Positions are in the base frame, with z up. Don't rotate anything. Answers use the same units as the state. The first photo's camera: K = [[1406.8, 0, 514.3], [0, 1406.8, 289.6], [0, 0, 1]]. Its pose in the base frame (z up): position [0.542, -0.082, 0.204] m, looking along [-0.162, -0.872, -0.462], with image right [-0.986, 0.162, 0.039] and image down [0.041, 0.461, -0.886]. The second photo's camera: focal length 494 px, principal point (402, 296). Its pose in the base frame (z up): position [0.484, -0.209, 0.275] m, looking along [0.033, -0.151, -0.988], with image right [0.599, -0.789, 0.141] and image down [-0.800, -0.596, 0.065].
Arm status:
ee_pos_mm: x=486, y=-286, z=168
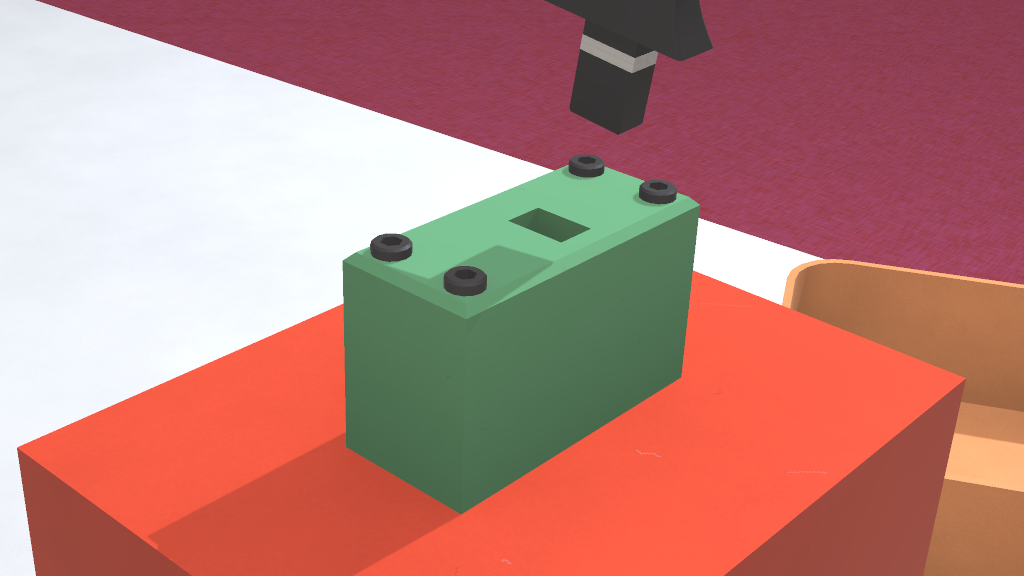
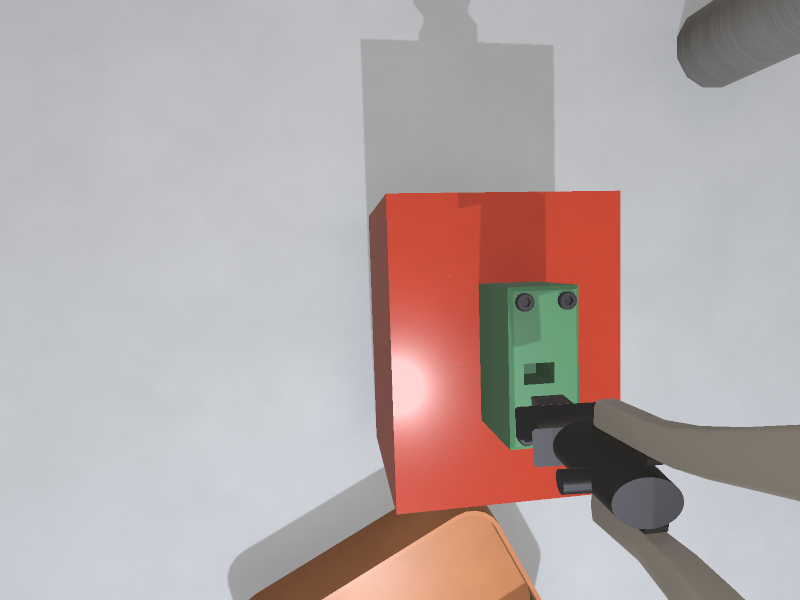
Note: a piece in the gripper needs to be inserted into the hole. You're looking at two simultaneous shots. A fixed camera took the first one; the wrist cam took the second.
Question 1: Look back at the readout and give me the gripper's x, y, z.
x=486, y=-286, z=168
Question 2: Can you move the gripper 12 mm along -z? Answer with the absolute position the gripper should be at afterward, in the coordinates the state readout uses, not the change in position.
x=486, y=-286, z=156
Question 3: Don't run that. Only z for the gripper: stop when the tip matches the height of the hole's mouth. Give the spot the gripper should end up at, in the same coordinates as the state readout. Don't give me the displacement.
x=486, y=-286, z=149
